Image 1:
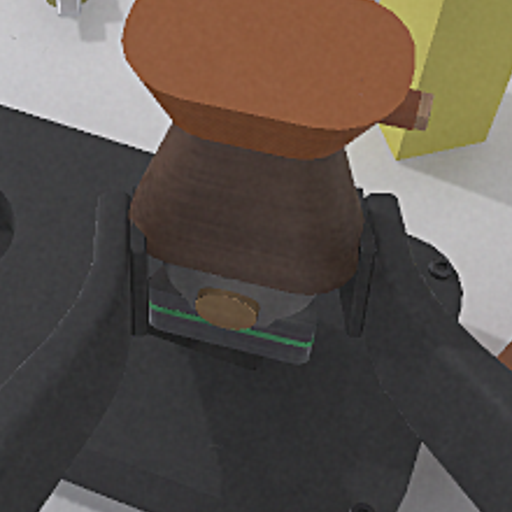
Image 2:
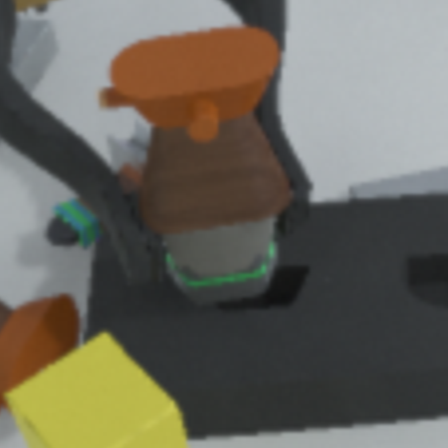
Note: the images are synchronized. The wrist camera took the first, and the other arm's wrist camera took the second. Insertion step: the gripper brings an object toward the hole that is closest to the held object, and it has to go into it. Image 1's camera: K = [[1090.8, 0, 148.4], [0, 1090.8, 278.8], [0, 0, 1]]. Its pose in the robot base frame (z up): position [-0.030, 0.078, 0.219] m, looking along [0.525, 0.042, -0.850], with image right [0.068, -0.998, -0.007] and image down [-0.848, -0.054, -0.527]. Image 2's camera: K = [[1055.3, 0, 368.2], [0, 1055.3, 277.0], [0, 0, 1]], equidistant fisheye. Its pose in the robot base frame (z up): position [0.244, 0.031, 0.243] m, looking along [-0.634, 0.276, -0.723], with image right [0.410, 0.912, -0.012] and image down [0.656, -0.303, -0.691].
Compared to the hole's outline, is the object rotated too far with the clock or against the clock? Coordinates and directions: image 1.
against

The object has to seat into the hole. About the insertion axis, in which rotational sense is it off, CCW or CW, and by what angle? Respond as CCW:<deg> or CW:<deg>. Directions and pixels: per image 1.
CCW:6

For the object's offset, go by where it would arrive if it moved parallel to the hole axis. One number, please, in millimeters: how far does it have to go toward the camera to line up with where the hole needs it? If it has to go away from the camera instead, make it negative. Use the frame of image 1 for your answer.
-1.8 mm

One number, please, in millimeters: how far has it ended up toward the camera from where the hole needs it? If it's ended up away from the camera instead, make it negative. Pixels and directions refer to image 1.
+1.8 mm
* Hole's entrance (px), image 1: (196, 313)
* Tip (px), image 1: (235, 315)
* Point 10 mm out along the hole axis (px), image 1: (198, 283)
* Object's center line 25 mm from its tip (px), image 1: (245, 234)
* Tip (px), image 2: (226, 281)
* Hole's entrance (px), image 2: (255, 288)
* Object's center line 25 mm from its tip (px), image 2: (214, 207)
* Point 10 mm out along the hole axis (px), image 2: (252, 260)
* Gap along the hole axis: 3.6 mm
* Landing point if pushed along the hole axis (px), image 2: (227, 291)
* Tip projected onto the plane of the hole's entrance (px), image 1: (234, 325)
